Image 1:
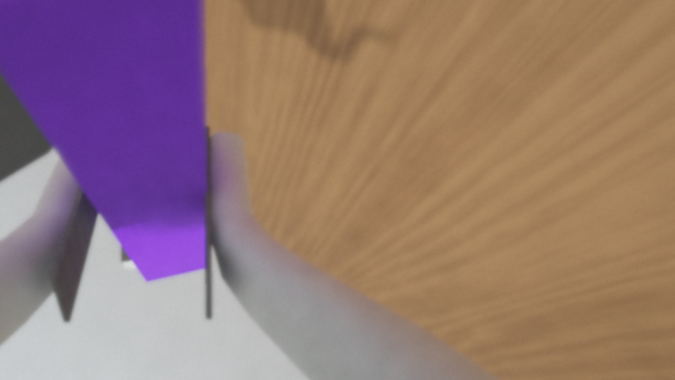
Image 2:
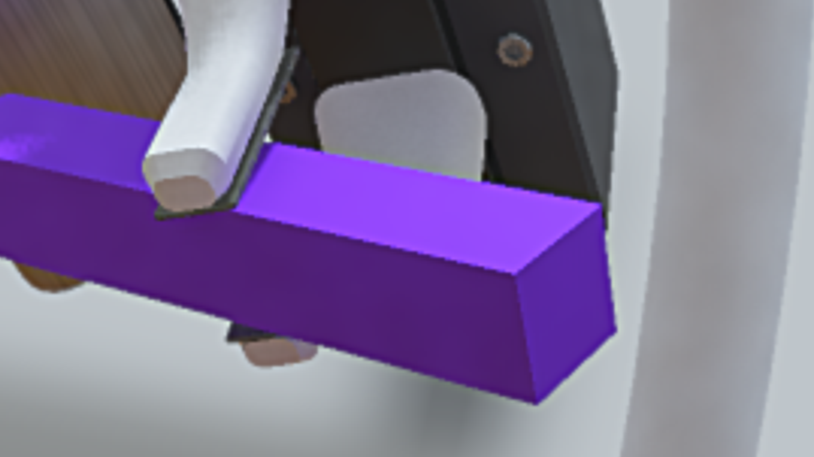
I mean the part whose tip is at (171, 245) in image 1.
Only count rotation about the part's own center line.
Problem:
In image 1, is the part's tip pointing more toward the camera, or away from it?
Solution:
Away

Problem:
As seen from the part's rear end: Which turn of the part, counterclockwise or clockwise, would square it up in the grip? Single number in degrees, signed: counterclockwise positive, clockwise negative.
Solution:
-11.8
